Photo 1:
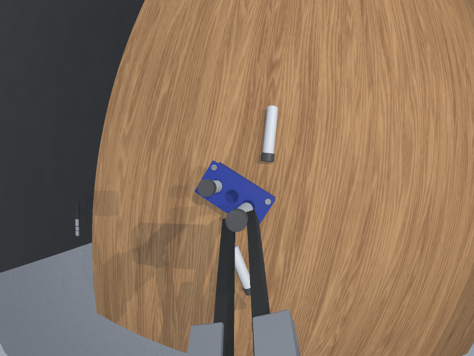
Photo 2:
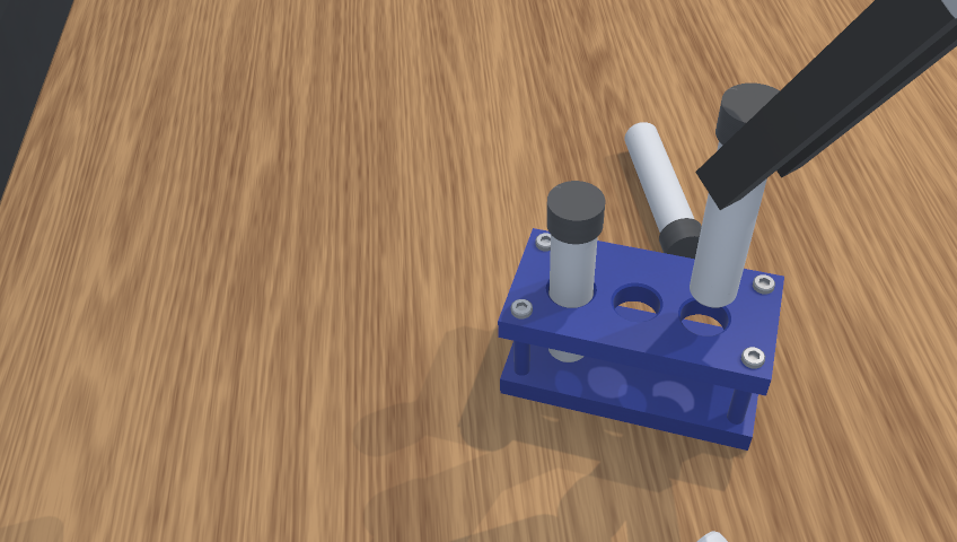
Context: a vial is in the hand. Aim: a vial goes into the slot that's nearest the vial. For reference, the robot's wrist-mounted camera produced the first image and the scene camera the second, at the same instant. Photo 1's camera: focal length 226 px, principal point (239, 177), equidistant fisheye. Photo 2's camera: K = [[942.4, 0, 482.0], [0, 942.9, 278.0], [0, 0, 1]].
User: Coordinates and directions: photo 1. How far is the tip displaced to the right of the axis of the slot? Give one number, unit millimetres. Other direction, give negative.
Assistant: +0.3
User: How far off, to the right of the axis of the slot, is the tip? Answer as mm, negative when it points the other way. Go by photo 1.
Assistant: +0.3
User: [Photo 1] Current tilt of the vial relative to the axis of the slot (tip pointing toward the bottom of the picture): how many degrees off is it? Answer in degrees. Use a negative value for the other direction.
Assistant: +0.4
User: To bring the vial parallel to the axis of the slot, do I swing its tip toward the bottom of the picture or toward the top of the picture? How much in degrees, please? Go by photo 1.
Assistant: up, 0.4°
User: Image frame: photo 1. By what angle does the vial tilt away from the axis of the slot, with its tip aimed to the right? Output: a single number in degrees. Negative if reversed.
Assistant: -0.5
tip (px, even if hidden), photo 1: (246, 209)
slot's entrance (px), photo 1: (247, 206)
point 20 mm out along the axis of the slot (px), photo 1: (244, 209)
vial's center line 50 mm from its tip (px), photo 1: (238, 217)
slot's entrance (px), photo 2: (704, 315)
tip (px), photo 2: (712, 291)
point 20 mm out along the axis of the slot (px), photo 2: (715, 268)
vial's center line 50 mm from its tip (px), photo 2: (745, 149)
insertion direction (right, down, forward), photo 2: [0.03, 0.67, 0.75]
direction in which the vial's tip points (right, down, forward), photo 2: [0.03, 0.67, 0.74]
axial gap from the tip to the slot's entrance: 11.1 mm
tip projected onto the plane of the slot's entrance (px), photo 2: (706, 317)
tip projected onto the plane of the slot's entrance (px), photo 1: (247, 207)
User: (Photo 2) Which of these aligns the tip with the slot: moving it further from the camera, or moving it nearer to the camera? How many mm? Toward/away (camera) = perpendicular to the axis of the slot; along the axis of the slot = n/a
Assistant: further, 0.4 mm
